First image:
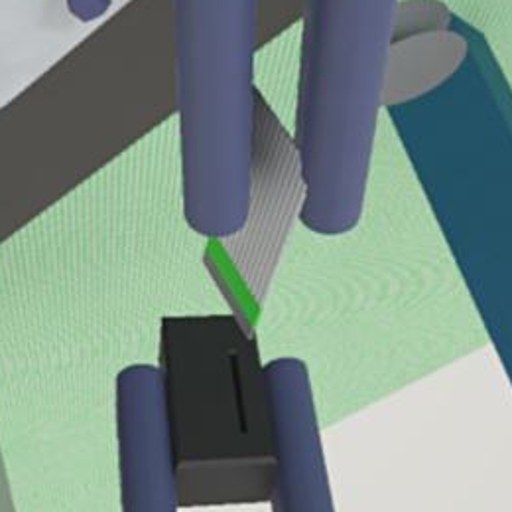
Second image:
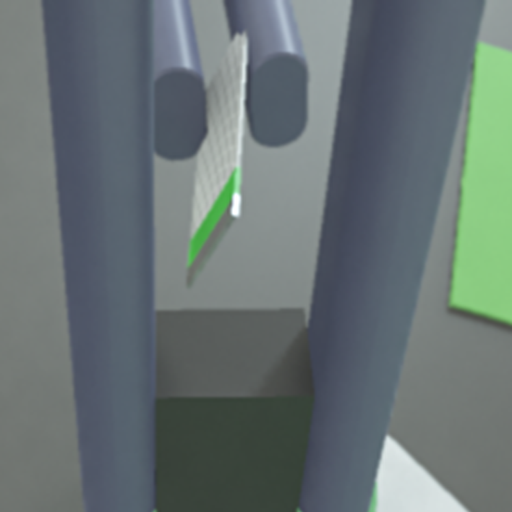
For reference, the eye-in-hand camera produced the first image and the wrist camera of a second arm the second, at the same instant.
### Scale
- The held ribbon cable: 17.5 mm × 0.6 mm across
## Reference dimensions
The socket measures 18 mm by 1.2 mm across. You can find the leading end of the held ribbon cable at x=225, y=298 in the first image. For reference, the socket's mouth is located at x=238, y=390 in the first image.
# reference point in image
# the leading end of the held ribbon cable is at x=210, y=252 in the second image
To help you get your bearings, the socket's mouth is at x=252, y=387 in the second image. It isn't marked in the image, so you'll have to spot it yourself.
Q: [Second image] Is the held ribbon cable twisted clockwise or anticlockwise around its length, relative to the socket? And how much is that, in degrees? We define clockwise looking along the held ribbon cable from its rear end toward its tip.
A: Anticlockwise, 22 deg
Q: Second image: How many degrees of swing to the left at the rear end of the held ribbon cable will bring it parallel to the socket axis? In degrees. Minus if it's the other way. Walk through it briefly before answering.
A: Tip at x=210, y=252
30 mm back along its center line: x=220, y=117
If it were straight, that would be at x=204, y=131
The difference has a component of 17.4 px to the right
At about 6.09 px/mm, that's 17.4 / 6.09 = 2.9 mm
Its rear end leans asin(2.9 / 30) = 6° that way, so its tip points to the left
Final answer: +6
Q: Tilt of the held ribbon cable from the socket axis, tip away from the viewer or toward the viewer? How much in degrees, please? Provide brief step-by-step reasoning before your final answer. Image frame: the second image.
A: Tip at x=210, y=252
30 mm back along its center line: x=220, y=117
If it were straight, that would be at x=204, y=131
The difference has a component of 13.4 px toward the viewer
At about 5.18 px/mm, that's 13.4 / 5.18 = 2.6 mm
Its rear end leans asin(2.6 / 30) = 5° that way, so its tip points away from the viewer
Final answer: Away, 5 deg
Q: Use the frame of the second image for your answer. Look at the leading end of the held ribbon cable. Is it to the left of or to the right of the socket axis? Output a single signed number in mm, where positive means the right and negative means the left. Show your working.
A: Tip at x=210, y=252, socket at x=252, y=387
Gap along the axis ≈ 28.3 mm
Pushed straight in, it lands at x=218, y=390
Its miss has a component of 34.6 px to the left
Scale that way ≈ 7.31 px/mm
Offset = 34.6 / 7.31 = 4.7 mm
Final answer: -4.7
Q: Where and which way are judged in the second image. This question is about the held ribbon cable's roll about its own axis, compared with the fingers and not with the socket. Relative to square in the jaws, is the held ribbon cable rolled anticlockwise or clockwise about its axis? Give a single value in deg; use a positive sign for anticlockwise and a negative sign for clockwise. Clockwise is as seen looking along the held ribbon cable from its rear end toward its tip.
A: +27
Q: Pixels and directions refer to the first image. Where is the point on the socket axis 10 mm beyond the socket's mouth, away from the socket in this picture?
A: x=243, y=360
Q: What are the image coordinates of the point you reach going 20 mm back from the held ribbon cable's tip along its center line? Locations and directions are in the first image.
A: x=248, y=230
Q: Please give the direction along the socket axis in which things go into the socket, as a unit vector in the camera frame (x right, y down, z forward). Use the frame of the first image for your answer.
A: [-0.07, 0.66, 0.75]
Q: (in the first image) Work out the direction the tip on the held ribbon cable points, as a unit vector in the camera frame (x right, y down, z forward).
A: [-0.16, 0.59, 0.79]
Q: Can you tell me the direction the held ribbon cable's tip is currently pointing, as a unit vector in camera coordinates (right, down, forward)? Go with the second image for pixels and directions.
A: [-0.09, 0.85, -0.52]
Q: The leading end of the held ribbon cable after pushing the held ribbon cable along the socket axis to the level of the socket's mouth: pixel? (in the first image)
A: x=213, y=389
